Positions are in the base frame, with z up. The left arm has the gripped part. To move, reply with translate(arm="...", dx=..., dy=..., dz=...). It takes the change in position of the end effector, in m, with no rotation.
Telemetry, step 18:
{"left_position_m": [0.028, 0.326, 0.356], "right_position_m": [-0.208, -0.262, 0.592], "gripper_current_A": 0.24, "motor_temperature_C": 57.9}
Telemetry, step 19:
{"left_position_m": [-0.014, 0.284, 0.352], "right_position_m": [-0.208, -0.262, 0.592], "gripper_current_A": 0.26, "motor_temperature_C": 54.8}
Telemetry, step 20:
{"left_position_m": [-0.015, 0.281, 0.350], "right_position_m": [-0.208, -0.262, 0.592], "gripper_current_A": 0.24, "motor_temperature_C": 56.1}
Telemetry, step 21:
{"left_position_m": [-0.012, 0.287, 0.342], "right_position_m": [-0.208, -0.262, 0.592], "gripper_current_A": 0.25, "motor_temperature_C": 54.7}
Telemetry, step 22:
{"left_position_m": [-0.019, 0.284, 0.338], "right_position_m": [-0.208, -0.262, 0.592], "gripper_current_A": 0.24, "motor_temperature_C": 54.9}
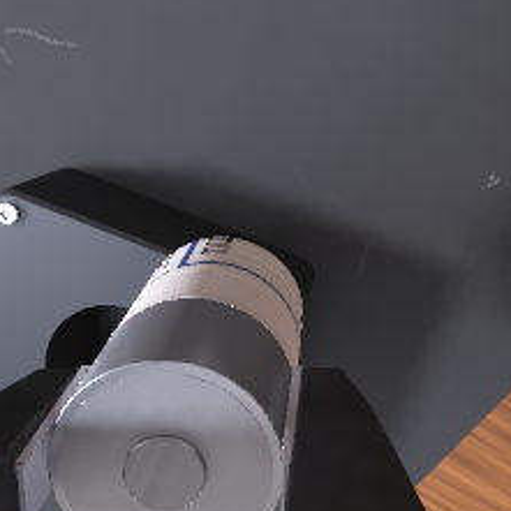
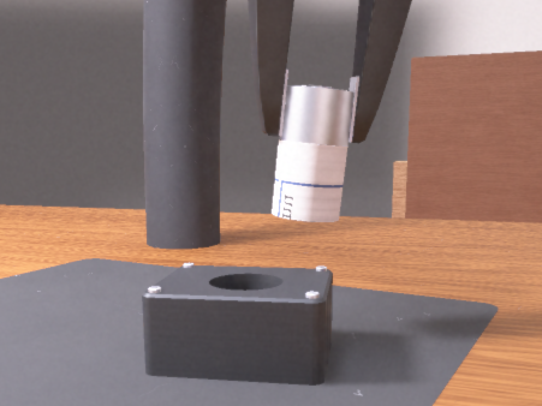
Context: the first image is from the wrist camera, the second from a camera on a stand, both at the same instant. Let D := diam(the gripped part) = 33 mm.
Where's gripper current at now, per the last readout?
0.24 A
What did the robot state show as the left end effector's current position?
[-0.019, 0.284, 0.338]
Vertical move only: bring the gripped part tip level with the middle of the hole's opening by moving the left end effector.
translate(arm="left", dx=0.000, dy=0.000, dz=-0.025)
